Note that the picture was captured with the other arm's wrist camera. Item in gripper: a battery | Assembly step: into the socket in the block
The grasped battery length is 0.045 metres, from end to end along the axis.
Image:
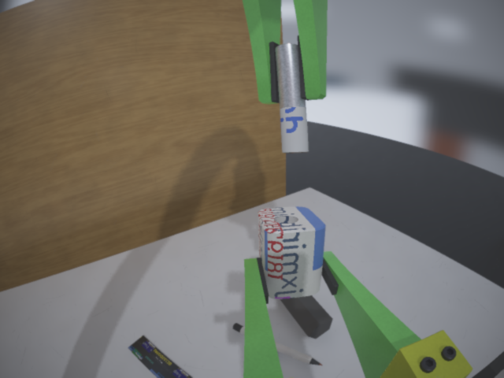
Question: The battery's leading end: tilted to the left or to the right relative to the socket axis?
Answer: right
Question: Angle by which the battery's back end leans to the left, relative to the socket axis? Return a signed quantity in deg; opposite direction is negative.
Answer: +2
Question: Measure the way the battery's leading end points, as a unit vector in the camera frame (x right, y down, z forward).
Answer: [0.06, 0.98, 0.21]
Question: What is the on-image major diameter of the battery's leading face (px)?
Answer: 25 px
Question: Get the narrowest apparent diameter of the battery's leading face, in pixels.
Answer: 1 px
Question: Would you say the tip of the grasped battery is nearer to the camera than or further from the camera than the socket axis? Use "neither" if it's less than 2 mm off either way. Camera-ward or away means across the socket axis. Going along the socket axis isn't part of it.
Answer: nearer
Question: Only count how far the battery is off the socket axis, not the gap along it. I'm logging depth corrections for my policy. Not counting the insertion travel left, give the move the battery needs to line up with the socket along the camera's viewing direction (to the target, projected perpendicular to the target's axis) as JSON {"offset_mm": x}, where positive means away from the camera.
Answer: {"offset_mm": 5.4}
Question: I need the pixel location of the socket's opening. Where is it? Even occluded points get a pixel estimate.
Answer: (286, 219)
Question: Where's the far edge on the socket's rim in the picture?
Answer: (286, 215)
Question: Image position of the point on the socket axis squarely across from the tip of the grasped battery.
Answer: (286, 151)
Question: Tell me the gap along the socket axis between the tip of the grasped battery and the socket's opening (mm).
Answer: 29.9 mm
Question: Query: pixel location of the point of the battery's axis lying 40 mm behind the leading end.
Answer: (288, 56)
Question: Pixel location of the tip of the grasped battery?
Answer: (295, 152)
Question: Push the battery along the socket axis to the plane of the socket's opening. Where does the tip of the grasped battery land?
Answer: (294, 223)
